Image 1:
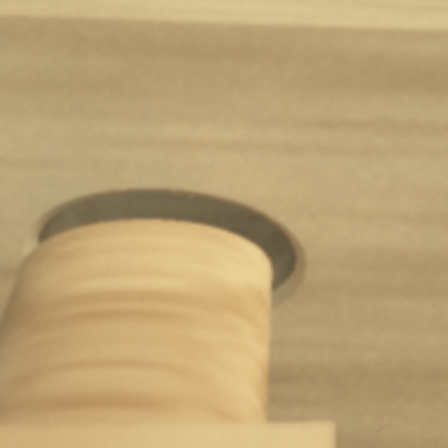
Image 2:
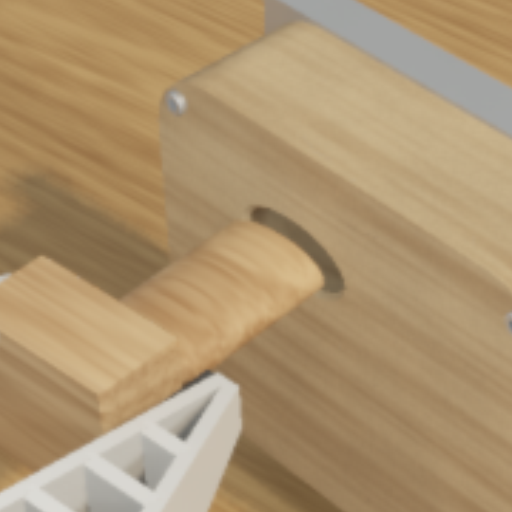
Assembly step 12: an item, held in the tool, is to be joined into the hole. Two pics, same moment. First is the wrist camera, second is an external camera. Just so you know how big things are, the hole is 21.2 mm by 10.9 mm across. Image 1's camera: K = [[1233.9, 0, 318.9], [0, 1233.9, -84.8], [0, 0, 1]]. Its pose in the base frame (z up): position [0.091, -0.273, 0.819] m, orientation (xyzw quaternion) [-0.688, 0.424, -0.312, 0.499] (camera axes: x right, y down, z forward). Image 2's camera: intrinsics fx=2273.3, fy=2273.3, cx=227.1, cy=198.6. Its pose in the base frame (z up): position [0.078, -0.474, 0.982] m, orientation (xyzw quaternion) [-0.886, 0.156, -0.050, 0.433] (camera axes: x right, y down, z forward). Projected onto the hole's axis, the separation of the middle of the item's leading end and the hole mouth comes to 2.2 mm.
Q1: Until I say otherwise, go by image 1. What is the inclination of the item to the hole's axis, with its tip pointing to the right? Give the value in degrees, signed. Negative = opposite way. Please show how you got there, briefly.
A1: Tip at (146, 267)
10 mm back along its center line: (130, 350)
If it were straight, that would be at (117, 349)
The difference has a component of 11.8 px to the right
At about 14.2 px/mm, that's 11.8 / 14.2 = 0.8 mm
Its back end leans asin(0.8 / 10) = 5° that way, so its tip points to the left
Answer: -5
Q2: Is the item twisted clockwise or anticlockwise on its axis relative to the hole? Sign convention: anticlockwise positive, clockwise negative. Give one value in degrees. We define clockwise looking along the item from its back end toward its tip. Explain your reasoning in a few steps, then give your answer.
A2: Across its tip, its midline runs from (31, 269) to (262, 266)
Matched to the hole, that would run from (31, 268) to (262, 267)
So it's rolled about 1° anticlockwise
Answer: 1
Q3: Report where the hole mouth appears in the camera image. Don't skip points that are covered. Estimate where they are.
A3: (163, 258)
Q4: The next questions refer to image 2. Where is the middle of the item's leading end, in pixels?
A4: (277, 253)
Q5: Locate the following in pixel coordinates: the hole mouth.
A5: (292, 252)
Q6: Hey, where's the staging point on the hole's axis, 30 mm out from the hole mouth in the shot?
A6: (138, 345)
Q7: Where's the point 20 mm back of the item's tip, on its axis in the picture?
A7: (184, 320)
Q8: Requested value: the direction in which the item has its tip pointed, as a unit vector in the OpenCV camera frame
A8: [0.69, -0.47, 0.55]
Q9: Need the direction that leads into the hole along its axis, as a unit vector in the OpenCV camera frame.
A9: [0.75, -0.44, 0.49]
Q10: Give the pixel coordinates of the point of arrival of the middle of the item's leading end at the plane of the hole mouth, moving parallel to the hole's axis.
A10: (288, 246)
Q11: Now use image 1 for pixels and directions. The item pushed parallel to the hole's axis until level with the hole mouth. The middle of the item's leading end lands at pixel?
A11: (152, 252)
